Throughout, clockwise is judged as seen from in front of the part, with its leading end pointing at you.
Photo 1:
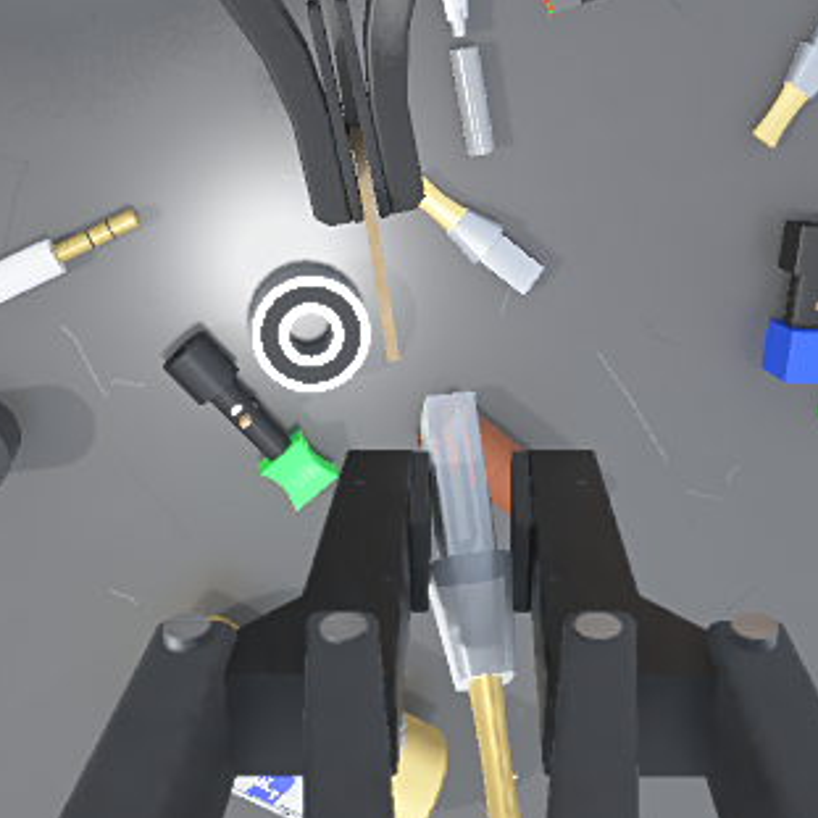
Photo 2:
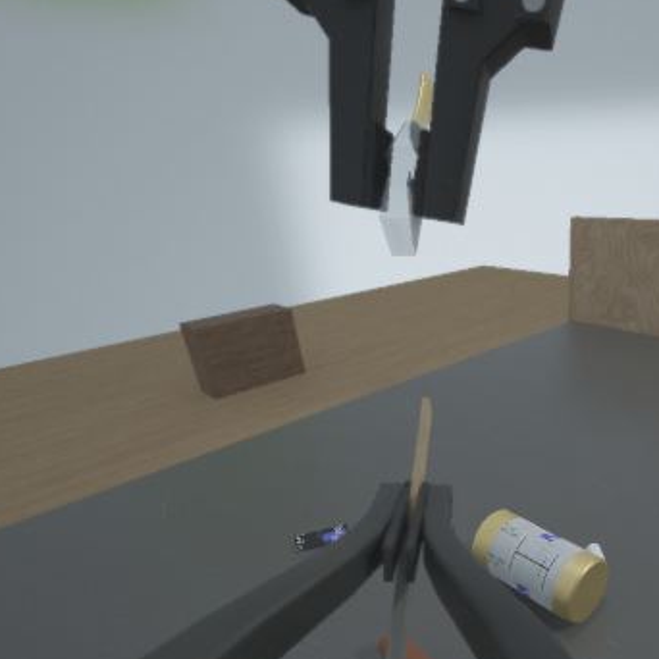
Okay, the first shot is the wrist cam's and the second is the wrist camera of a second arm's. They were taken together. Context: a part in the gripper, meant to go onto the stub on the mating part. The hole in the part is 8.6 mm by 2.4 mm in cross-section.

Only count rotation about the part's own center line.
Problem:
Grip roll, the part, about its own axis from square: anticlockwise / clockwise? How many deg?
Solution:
5° anticlockwise
